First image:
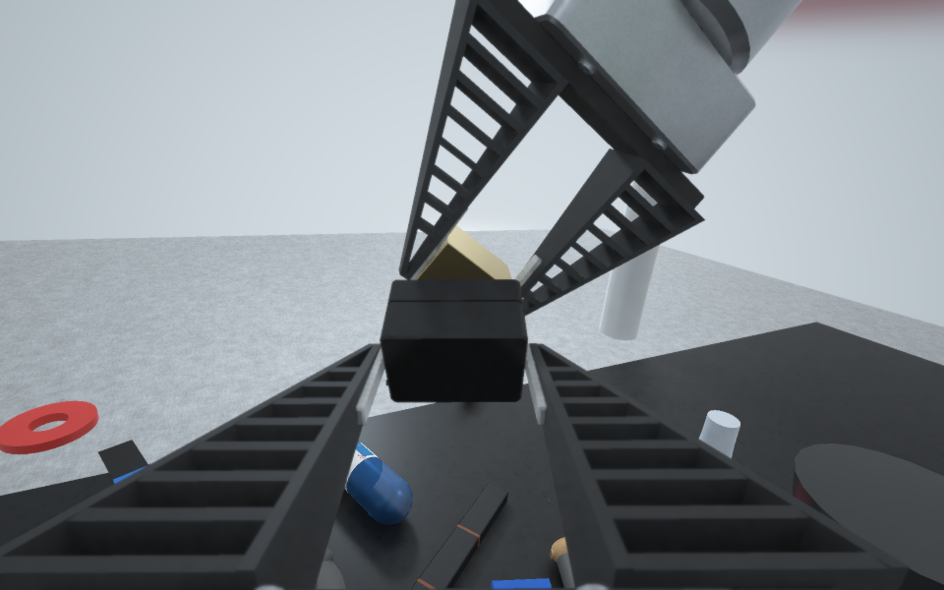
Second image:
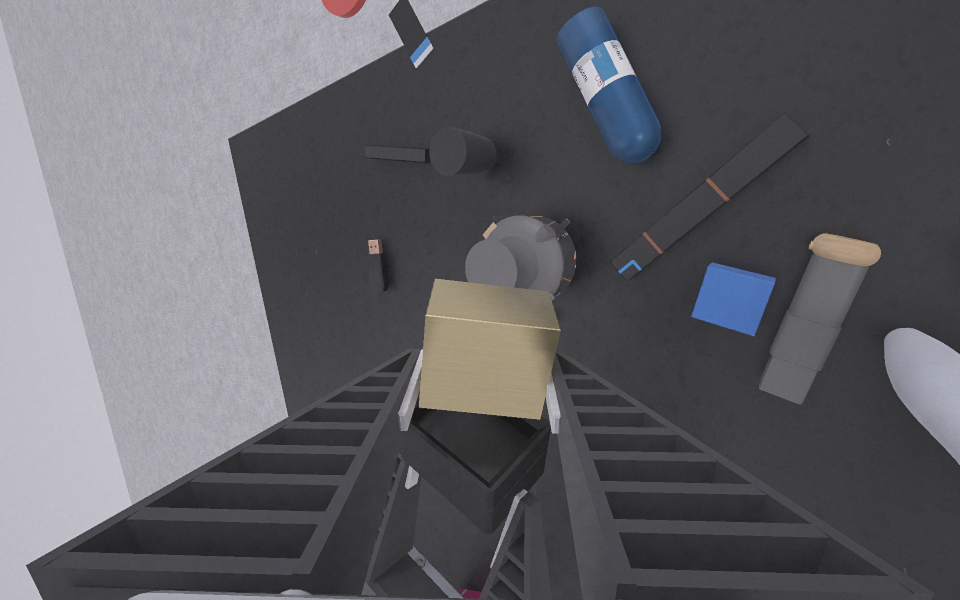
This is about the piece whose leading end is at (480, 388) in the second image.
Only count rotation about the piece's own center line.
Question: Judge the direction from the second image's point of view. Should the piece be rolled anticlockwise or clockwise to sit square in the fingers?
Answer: clockwise
